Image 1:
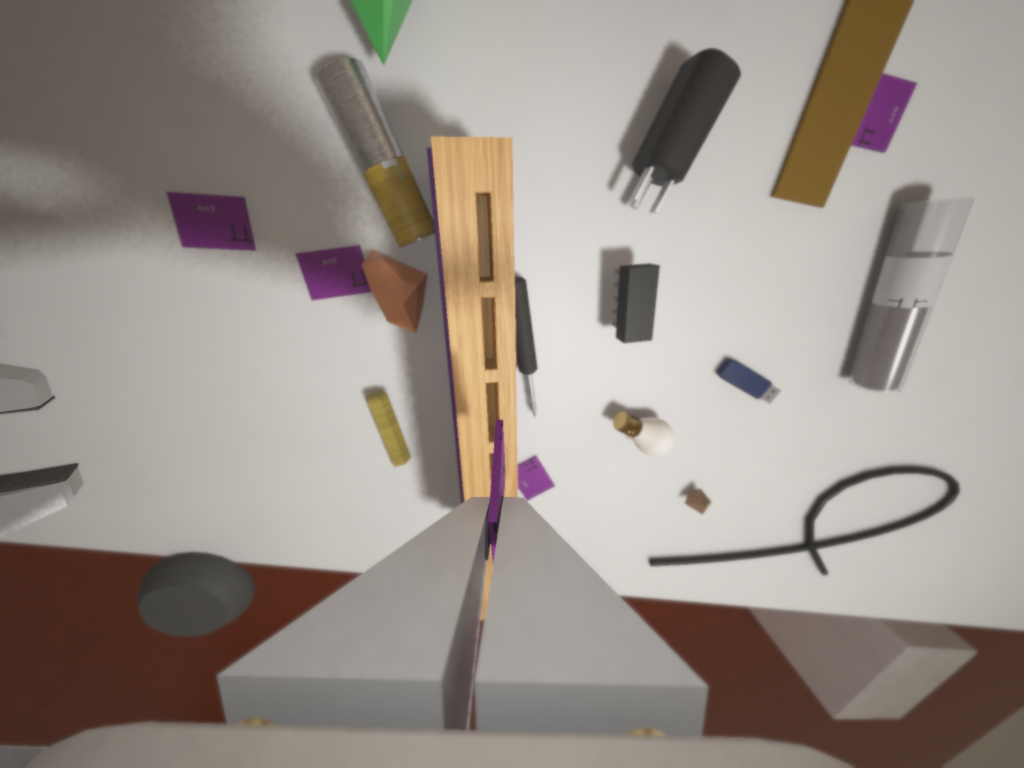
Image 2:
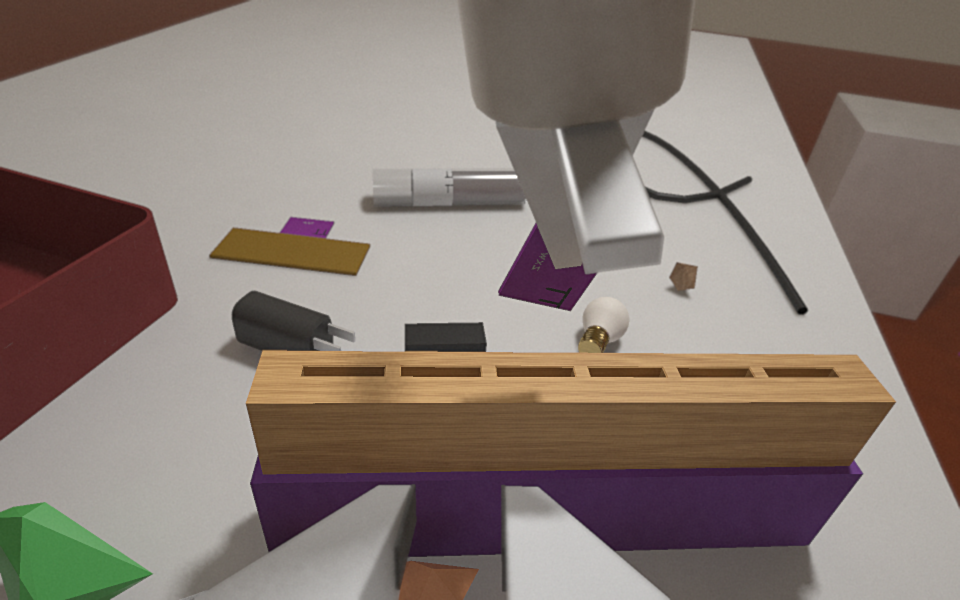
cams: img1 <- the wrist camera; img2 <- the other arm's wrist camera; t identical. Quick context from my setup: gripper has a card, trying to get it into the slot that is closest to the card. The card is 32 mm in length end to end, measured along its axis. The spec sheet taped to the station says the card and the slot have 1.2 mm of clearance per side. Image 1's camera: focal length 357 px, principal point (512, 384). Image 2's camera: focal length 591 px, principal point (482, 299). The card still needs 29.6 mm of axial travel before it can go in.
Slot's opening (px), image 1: (493, 413)
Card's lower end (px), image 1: (501, 446)
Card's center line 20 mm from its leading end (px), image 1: (497, 503)
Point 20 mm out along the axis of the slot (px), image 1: (498, 441)
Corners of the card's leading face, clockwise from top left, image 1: (496, 419), (503, 419), (505, 470), (499, 470)
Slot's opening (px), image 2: (535, 371)
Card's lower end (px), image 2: (534, 301)
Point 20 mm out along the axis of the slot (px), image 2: (544, 325)
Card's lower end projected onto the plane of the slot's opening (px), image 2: (523, 371)
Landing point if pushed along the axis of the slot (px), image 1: (492, 404)

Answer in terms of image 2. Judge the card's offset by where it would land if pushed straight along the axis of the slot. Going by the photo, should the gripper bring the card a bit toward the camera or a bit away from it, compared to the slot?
A bit away from the camera, 1.2 mm.

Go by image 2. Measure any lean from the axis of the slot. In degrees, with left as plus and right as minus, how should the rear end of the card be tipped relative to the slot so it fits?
+17°

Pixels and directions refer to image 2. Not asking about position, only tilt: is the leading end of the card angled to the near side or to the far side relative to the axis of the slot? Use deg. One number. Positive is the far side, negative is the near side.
5

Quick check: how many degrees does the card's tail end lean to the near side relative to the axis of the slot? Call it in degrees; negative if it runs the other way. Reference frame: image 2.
5

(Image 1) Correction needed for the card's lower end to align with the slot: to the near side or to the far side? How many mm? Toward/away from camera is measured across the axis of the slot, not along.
4.3 mm to the far side

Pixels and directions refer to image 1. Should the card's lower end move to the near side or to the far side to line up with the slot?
Far side
